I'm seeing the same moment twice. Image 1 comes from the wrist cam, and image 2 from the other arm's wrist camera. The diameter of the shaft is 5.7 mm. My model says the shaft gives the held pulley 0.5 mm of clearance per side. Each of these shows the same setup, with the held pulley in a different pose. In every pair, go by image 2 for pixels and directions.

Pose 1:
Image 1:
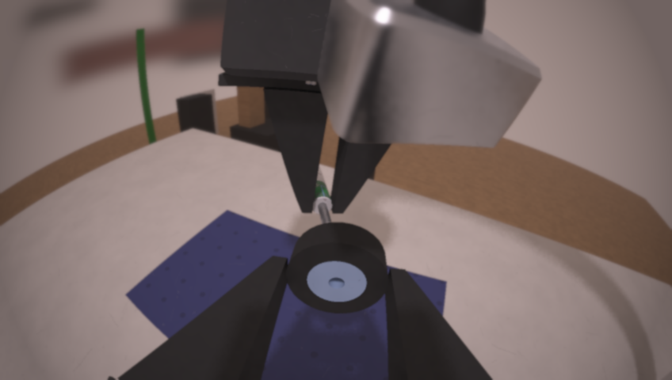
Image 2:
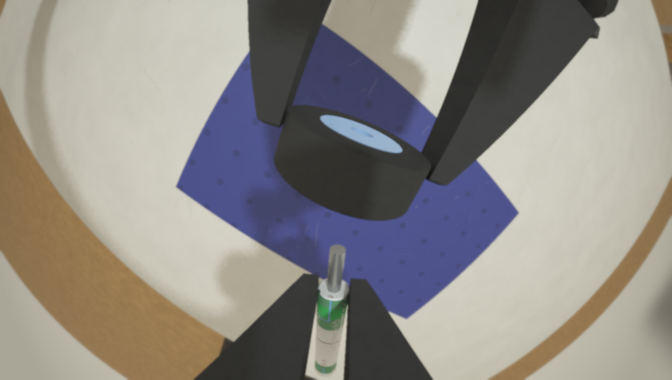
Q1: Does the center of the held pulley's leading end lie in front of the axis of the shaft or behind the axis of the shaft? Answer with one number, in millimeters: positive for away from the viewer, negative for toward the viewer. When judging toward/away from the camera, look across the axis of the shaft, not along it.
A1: -1
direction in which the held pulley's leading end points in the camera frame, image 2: [-0.34, 0.83, 0.44]

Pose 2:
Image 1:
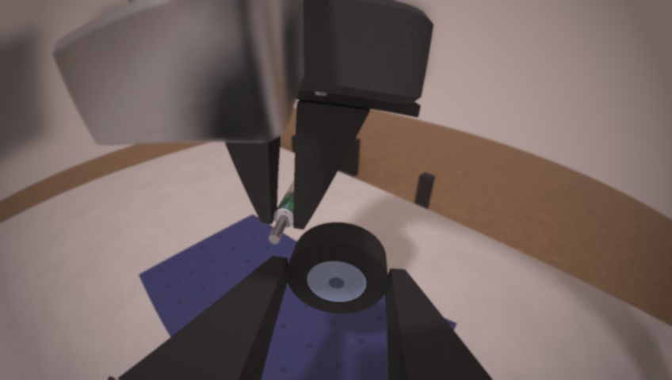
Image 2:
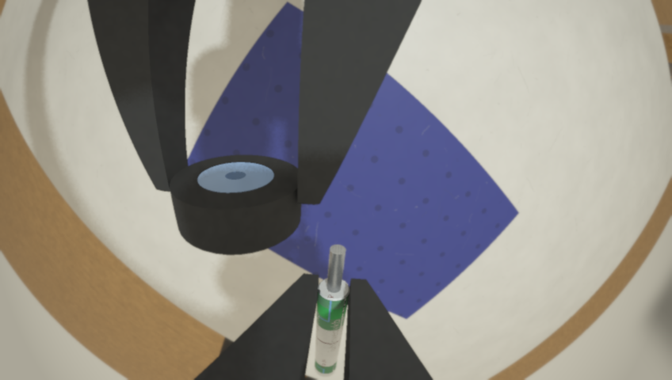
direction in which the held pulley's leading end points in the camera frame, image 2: [-0.10, 0.90, 0.42]

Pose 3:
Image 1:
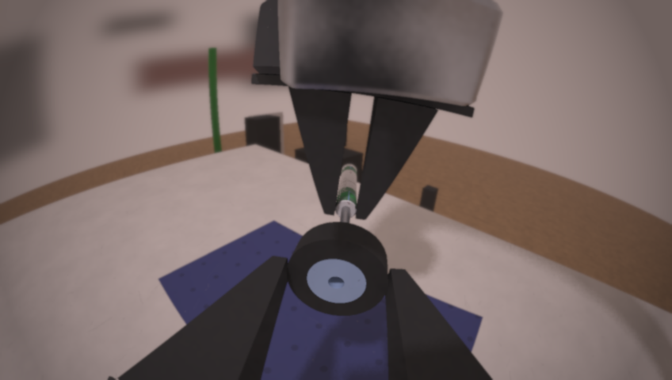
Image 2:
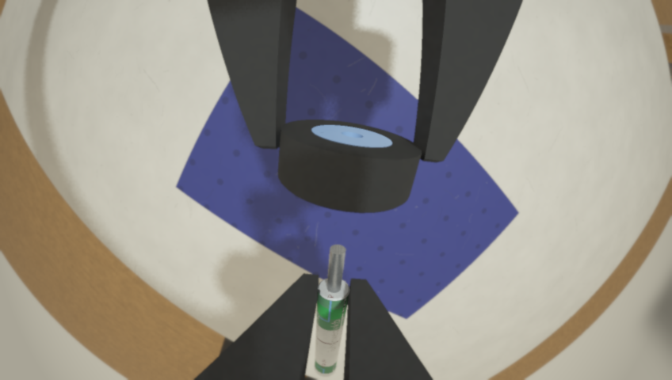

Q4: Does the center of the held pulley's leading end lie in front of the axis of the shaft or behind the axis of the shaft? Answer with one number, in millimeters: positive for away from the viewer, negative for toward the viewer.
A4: 4
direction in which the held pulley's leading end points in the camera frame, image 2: [-0.14, 0.89, 0.43]

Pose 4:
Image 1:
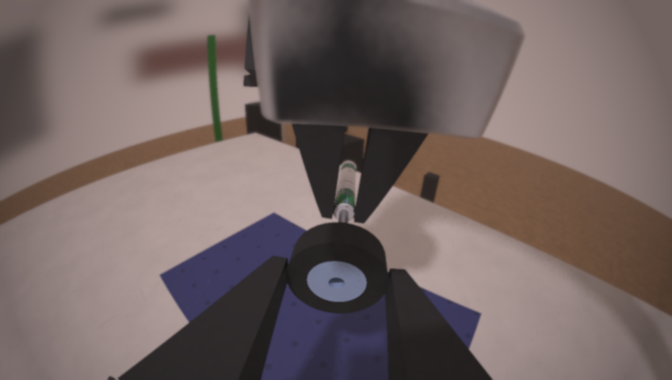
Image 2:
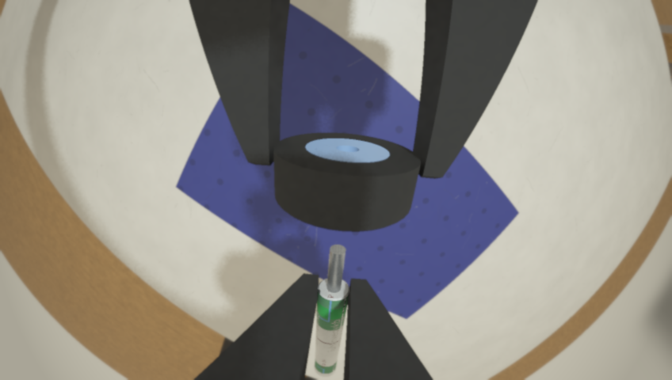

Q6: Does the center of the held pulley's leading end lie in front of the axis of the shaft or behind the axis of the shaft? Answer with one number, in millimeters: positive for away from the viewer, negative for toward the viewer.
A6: 0
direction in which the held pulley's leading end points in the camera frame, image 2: [-0.08, 0.90, 0.42]

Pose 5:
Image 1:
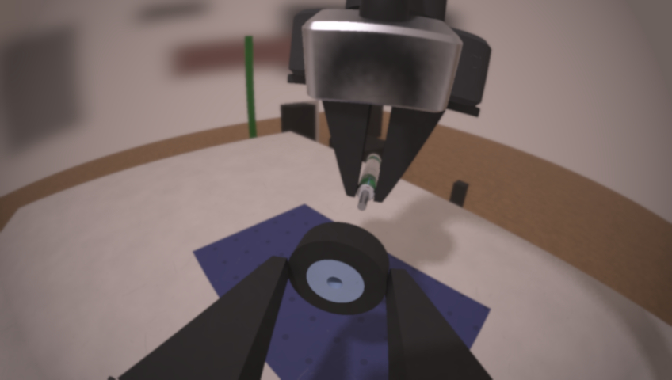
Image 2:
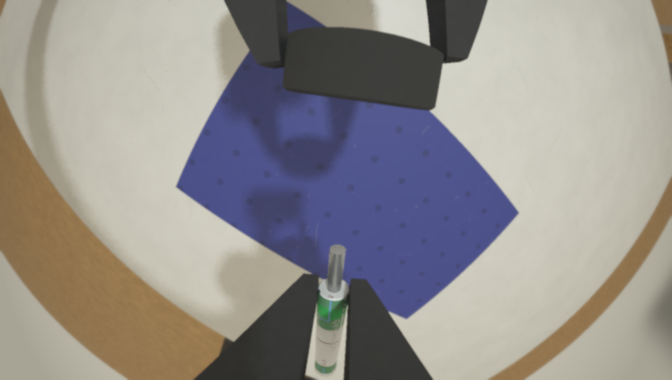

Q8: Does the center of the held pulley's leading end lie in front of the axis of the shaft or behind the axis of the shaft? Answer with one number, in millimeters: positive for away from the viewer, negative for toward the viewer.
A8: 1
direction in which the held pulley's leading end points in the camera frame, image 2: [-0.11, 0.90, 0.42]
